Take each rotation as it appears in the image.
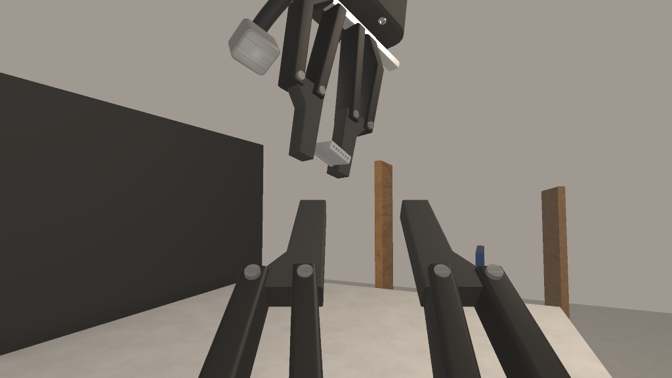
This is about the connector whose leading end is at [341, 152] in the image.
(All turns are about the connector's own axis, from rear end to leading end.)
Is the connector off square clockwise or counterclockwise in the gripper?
clockwise
